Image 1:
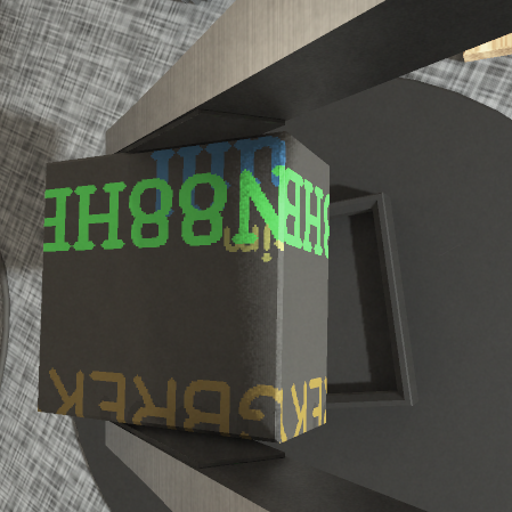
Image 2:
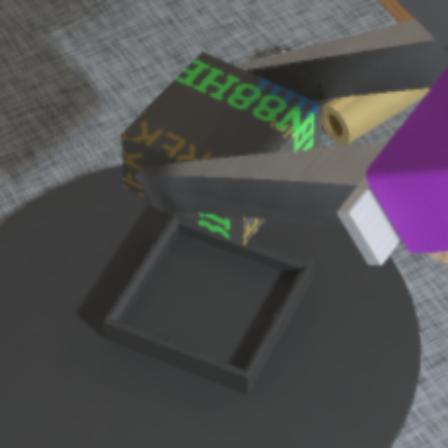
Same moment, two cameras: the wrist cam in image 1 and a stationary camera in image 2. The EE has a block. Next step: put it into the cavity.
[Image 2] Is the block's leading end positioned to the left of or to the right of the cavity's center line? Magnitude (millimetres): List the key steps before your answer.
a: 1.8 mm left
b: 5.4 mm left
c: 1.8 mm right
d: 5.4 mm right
Leading end at x=221, y=174, cavity at x=209, y=291
Gap along the axis ≈ 68.1 mm
Pushed straight in, it lands at x=222, y=286
Its miss has a component of 13.3 px right
Scale that way ≈ 2.47 px/mm
Offset = 13.3 / 2.47 = 5.4 mm
Answer: d
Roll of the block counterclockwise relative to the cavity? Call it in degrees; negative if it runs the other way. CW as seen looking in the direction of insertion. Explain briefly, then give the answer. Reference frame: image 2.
Across its leading end, its midline runs from x=165, y=147 to x=280, y=201
Matched to the cavity, that would run from x=160, y=152 to x=284, y=196
So it's rolled about 8° clockwise
Answer: -8
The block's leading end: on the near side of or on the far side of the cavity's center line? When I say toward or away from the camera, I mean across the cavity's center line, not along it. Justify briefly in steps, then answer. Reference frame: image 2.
Image 2: leading end at x=221, y=174, cavity at x=209, y=291
Image 1: leading end at x=212, y=293, cavity at x=292, y=310
Let g be the gap along the axis, d the offset away from image 2's camera, and s the offset to the right in image 2
s ≈ 5.4 mm
In image 2 it looks 43.6 mm out along the axis: 0.61 g + 0.79 d - 0.01 s = 43.6
In image 1 it looks -4.6 mm across the axis (down is positive): -0.86 d - 0.51 s = -4.6
Solving: g = 68.8 mm, d = 2.1 mm
Answer: far side
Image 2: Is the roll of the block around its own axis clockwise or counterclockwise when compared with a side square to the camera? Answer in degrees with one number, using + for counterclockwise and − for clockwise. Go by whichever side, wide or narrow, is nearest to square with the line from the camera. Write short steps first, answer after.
Across its leading end, its midline runs from x=165, y=147 to x=280, y=201
Square to the camera, that would run from x=153, y=173 to x=290, y=175
So it's rolled about 33° clockwise
Answer: -33
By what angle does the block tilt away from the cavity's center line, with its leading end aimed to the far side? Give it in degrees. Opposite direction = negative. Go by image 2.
-2
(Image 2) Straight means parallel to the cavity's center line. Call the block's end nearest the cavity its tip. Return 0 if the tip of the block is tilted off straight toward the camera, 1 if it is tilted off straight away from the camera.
0
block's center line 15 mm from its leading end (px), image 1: x=181, y=289
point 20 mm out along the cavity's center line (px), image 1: x=271, y=310
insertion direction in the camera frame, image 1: [0.52, 0.02, 0.86]
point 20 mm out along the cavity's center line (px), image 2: x=209, y=260
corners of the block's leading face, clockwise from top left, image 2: x=202, y=107, x=315, y=160, x=242, y=245, x=126, y=187
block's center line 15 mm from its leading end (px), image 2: x=222, y=145
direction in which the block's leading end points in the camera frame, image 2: [-0.02, 0.63, 0.77]
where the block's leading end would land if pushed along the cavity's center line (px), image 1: x=302, y=295
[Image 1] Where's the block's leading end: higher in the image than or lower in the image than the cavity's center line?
higher
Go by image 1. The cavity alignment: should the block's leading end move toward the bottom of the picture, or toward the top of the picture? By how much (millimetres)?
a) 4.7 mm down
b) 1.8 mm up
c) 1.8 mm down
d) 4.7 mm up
a
